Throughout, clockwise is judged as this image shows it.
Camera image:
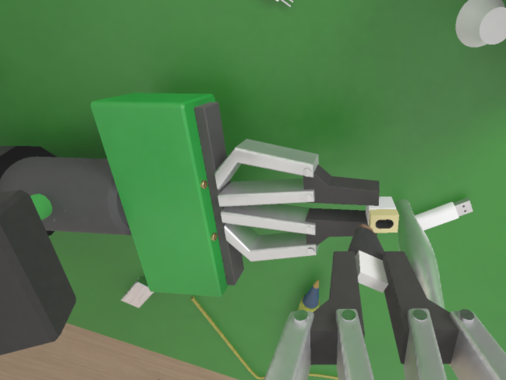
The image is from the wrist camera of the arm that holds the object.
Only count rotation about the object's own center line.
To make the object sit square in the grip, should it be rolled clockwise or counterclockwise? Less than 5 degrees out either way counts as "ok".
Counterclockwise
